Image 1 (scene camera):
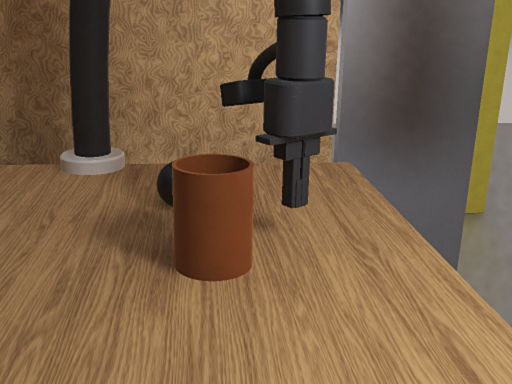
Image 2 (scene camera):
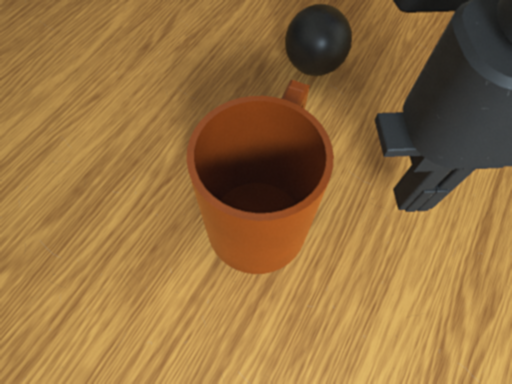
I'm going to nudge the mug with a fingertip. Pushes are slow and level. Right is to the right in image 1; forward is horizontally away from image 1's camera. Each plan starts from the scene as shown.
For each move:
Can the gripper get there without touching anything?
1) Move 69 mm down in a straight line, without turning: No.
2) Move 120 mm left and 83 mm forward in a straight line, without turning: No.
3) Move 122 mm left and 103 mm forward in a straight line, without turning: No.
